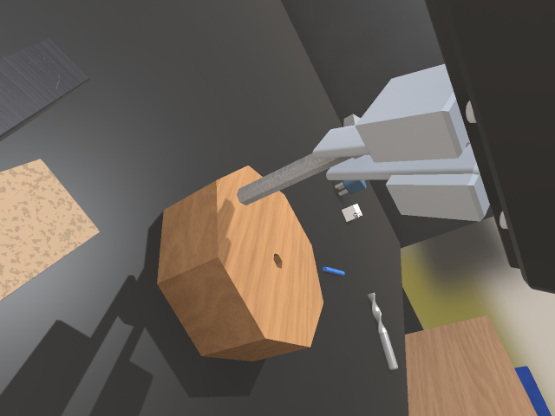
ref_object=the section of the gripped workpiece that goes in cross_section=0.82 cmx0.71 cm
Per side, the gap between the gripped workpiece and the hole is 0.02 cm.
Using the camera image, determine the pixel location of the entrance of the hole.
(278, 260)
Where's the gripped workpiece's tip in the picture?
(241, 197)
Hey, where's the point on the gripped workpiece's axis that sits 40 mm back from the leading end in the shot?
(321, 160)
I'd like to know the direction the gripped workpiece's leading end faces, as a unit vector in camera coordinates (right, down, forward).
[-0.83, 0.36, 0.41]
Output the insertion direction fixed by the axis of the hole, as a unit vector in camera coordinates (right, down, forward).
[-0.82, 0.40, 0.40]
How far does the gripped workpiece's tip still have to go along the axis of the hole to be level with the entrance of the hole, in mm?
6 mm
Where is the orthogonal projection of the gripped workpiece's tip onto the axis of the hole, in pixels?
(288, 256)
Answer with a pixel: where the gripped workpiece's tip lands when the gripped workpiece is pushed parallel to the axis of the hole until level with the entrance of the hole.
(231, 203)
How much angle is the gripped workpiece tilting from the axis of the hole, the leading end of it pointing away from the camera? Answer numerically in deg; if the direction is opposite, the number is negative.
0
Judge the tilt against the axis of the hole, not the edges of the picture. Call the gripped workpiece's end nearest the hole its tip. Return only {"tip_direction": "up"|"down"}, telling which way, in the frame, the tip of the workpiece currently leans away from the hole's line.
{"tip_direction": "up"}
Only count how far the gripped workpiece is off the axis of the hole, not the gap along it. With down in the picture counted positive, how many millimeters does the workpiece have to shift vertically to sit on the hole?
35 mm
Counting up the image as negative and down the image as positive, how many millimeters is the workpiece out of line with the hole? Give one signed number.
-35 mm
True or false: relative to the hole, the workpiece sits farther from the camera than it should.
False
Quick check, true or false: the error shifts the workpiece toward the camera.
True
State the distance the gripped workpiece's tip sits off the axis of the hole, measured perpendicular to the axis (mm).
40 mm
